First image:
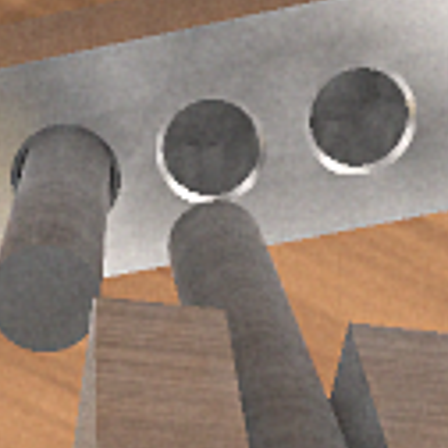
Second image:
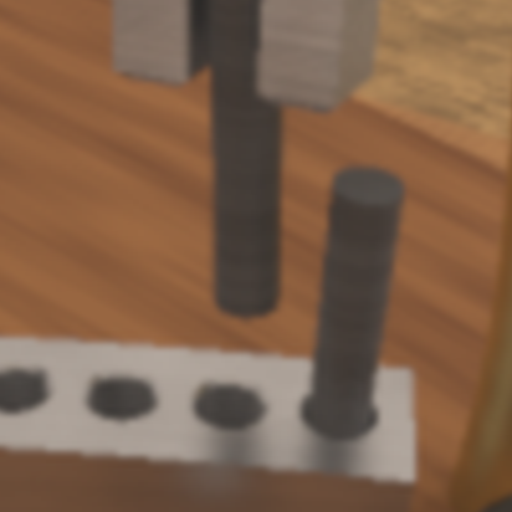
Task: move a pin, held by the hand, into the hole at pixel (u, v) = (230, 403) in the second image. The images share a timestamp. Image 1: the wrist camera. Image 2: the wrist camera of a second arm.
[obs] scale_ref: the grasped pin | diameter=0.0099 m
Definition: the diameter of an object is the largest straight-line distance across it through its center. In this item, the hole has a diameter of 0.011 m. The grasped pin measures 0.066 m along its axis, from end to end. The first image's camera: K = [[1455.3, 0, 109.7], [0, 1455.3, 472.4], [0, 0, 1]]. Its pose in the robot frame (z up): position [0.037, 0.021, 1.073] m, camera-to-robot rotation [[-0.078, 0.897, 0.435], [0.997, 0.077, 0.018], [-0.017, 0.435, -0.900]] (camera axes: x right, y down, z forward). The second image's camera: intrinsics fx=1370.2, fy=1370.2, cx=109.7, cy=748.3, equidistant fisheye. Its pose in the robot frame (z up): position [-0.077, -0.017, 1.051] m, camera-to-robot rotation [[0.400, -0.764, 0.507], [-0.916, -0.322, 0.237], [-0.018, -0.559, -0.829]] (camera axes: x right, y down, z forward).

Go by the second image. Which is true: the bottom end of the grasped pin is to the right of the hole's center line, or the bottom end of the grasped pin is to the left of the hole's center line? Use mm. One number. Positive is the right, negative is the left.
1.6

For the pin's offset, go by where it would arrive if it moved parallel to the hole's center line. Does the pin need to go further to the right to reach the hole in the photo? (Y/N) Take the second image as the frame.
N

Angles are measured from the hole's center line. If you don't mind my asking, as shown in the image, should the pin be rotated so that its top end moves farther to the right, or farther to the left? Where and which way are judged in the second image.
Its top end should move 3° farther to the right.

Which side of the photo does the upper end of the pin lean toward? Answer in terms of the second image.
The left.

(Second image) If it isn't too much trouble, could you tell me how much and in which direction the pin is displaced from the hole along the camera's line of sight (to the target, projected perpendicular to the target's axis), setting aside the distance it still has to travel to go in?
6.3 mm away from the camera

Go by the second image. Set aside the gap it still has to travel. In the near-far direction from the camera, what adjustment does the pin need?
Move it nearer the camera.

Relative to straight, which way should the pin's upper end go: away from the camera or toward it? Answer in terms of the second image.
Its upper end should go toward the camera.

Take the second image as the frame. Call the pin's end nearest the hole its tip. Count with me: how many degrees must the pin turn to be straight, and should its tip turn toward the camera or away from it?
4 degrees, away from the camera.
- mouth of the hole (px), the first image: (211, 149)
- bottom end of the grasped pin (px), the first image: (214, 245)
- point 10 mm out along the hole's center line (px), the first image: (215, 171)
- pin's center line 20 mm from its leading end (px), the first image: (238, 320)
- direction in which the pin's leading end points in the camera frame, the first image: [-0.05, -0.49, 0.87]
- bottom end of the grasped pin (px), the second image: (246, 300)
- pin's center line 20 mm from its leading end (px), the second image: (247, 184)
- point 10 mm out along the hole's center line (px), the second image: (233, 353)
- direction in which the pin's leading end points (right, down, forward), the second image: [0.06, 0.62, 0.78]
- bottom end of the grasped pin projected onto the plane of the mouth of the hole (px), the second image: (241, 377)
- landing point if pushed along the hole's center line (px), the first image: (208, 206)

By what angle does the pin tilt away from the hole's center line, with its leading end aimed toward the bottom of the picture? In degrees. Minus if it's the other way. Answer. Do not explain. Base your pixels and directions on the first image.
-3

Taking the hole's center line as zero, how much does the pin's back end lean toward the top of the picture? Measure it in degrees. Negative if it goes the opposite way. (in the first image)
-3

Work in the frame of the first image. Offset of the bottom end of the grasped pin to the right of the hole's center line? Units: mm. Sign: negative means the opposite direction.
-0.1
